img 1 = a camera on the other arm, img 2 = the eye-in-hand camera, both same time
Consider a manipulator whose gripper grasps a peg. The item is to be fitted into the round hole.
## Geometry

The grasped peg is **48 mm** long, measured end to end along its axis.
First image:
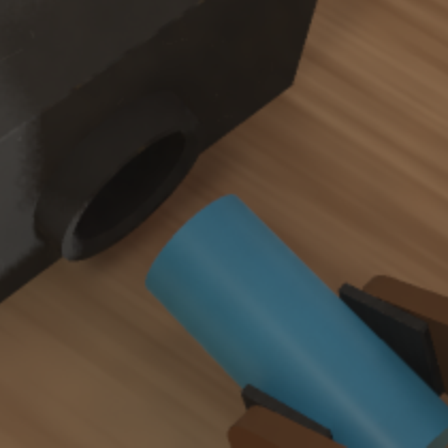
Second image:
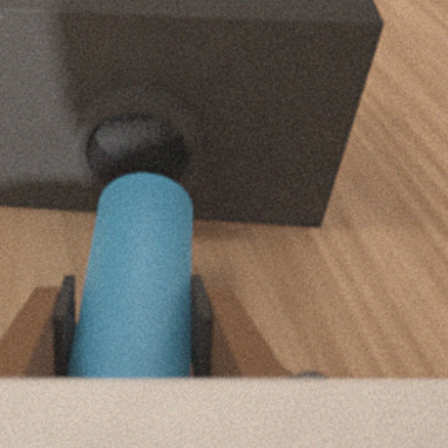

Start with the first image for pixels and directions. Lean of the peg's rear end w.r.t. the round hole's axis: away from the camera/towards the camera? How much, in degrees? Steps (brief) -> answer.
Tip at (192, 242)
30 mm back along its center line: (327, 380)
If it were straight, that would be at (324, 384)
The difference has a component of 0.1 px towards the camera
At about 1.17 px/mm, that's 0.1 / 1.17 = 0.1 mm
Its rear end leans asin(0.1 / 30) = 0° that way
Final answer: 0°
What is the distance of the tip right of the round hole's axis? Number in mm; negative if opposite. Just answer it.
1.1
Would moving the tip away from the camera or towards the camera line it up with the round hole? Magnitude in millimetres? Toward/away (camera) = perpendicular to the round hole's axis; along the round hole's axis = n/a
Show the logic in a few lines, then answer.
The first image: tip at (192, 242), round hole at (135, 191)
The second image: tip at (145, 209), round hole at (135, 160)
Let g be the gap along the axis, d the offset away from the first image's camera, and s the offset to the right in the first image
s ≈ 1.1 mm
In the first image it looks 11.9 mm out along the axis: 0.95 g + 0.31 d = 11.9
In the second image it looks 3.7 mm across the axis (right is positive): 0.5 d + 0.87 s = 3.7
Solving: g = 10.7 mm, d = 5.5 mm
Final answer: towards, 5.5 mm
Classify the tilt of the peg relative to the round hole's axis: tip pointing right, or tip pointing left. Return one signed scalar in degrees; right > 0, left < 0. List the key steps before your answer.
Tip at (192, 242)
30 mm back along its center line: (327, 380)
If it were straight, that would be at (324, 384)
The difference has a component of 4.8 px right
At about 6.67 px/mm, that's 4.8 / 6.67 = 0.7 mm
Its rear end leans asin(0.7 / 30) = 1° that way, so its tip points left
Final answer: -1
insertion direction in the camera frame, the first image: [-0.66, -0.62, 0.43]
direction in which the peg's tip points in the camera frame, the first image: [-0.67, -0.60, 0.42]
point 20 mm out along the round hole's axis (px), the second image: (125, 223)
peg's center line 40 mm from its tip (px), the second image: (129, 374)
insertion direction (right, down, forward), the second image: [0.10, -0.68, 0.73]
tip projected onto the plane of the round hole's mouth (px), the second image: (149, 177)
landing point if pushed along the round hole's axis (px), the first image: (147, 194)
